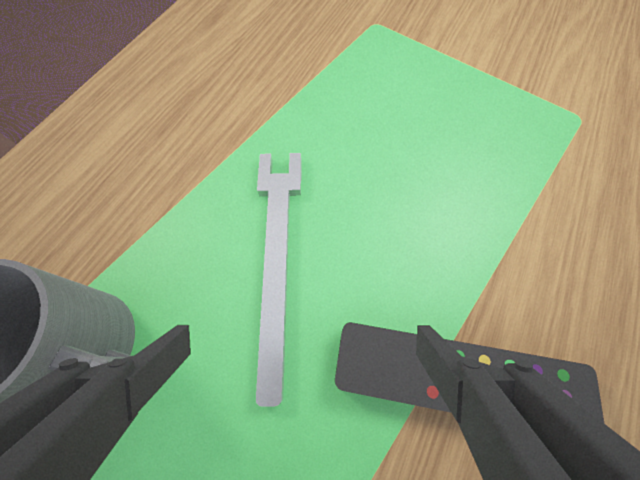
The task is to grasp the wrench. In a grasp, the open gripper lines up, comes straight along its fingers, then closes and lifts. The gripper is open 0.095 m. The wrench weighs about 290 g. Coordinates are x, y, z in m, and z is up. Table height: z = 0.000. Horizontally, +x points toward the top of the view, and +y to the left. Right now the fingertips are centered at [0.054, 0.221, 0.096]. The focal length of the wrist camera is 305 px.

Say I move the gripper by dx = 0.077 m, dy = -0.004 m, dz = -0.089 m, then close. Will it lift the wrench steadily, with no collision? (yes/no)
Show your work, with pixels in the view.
Open fingertips: [257, 246] and [378, 246]
Their height above the table: 0.007 m
Way in: clear.
The fingers overlap it by 0.007 m from their tips.
Width at the pads: 0.016 m
Once gripped, the pads press on it head-on.
Weight: about 290 g
Center of mass: [276, 249]
The pads can hold that.
Answer: yes

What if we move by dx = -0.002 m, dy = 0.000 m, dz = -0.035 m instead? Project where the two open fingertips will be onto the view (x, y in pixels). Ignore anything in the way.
[217, 349] and [398, 350]

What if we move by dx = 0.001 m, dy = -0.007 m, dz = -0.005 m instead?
[210, 338] and [428, 338]
